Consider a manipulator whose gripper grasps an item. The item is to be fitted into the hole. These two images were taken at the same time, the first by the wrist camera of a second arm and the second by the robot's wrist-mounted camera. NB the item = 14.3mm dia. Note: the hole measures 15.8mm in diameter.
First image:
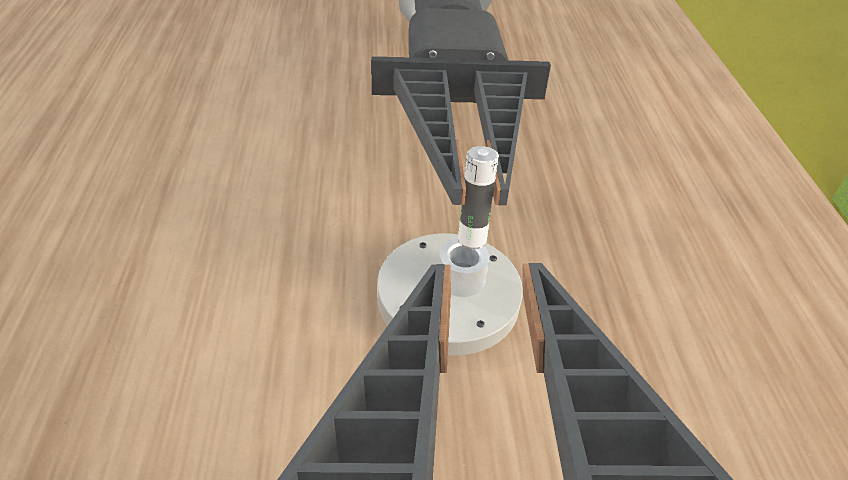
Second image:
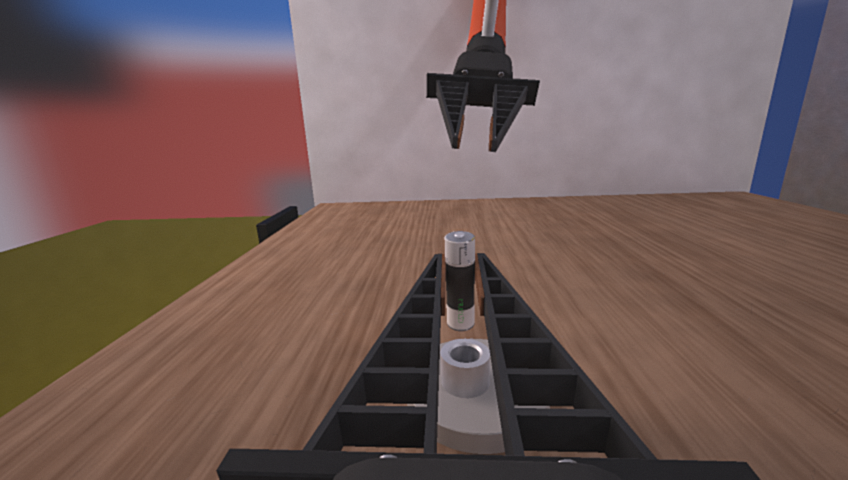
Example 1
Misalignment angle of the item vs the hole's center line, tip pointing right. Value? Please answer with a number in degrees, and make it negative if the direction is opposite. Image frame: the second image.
0
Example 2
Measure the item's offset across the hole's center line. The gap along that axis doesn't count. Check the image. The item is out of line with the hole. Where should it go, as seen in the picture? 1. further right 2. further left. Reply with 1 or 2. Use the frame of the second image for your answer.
1
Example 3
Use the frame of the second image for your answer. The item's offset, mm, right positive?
-2 mm
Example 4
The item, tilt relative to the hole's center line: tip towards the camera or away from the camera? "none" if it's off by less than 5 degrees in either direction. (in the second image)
Away
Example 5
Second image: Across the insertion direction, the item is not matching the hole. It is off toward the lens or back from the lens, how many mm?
Back from the lens, 4 mm.
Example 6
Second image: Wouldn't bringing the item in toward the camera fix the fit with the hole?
Yes
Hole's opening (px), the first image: [464, 255]
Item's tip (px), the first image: [472, 241]
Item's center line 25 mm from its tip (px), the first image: [477, 199]
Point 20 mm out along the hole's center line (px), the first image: [468, 226]
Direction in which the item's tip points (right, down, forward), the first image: [-0.05, 0.79, 0.61]
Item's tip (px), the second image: [460, 323]
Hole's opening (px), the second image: [465, 352]
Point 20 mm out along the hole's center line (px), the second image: [465, 318]
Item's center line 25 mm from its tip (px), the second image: [460, 282]
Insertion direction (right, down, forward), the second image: [0.04, 0.95, 0.30]
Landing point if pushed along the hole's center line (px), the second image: [460, 347]
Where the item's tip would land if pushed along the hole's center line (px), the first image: [469, 261]
